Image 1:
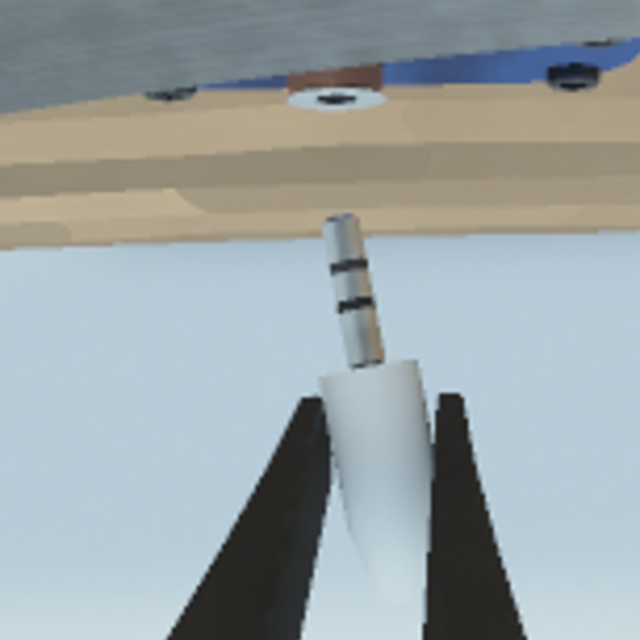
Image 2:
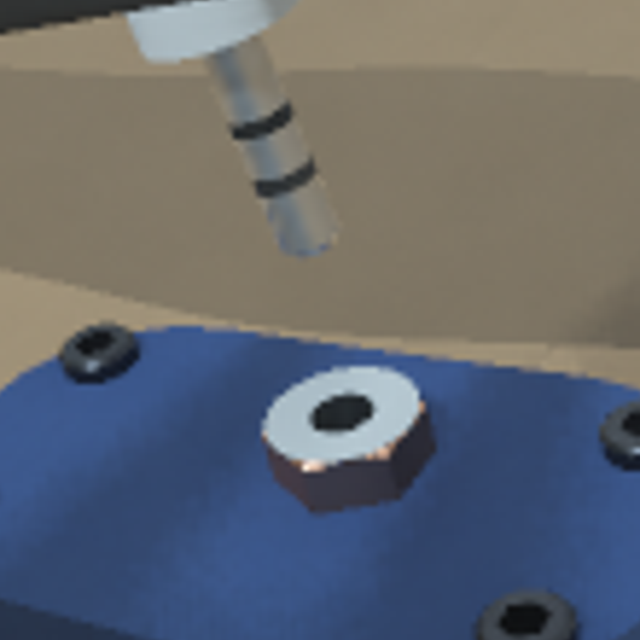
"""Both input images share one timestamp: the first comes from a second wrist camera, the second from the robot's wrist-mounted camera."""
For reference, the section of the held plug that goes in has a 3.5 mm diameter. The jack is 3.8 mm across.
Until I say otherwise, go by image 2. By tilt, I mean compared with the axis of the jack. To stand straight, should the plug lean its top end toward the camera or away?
toward
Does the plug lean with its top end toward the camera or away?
away
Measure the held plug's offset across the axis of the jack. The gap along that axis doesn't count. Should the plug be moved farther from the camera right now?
No
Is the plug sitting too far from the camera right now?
Yes
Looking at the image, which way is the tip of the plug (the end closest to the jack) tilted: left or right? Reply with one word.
right
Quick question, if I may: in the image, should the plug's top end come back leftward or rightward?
It should come back 7° rightward.
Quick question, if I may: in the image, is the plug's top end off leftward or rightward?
It is off 7° leftward.
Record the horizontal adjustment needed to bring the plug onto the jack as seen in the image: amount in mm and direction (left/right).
0.8 mm left
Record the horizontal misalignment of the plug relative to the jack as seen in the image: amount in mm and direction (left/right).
0.8 mm right
